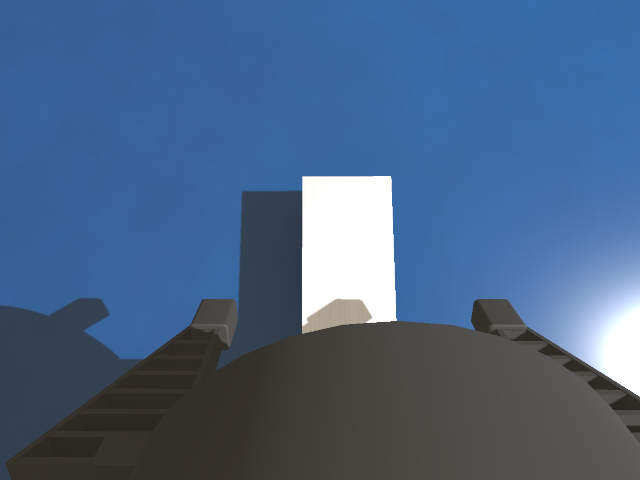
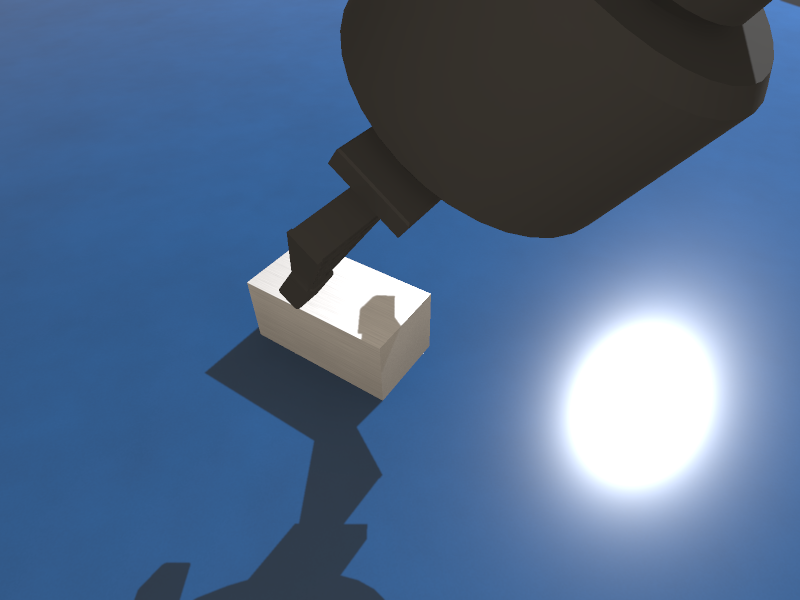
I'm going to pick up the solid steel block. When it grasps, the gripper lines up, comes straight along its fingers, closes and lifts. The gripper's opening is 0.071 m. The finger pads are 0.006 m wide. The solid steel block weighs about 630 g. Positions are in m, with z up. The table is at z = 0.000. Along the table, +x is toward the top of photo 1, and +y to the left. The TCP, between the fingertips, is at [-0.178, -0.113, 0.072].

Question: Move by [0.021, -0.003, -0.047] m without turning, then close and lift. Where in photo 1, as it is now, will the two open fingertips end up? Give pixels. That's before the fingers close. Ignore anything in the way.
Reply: [266, 265] and [439, 265]

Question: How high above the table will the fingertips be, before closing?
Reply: 0.025 m

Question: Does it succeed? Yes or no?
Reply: Yes
